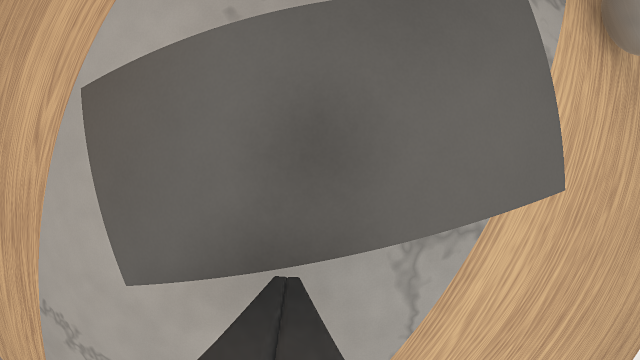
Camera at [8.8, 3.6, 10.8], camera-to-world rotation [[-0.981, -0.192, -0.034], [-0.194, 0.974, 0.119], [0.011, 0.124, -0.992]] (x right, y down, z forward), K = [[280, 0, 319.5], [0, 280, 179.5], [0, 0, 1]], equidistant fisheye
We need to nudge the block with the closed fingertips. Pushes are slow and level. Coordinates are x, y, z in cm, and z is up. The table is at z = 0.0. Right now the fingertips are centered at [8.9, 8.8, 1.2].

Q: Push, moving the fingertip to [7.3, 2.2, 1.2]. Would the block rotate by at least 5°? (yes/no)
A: yes

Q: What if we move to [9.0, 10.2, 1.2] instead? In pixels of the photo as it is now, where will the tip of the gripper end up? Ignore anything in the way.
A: [280, 310]
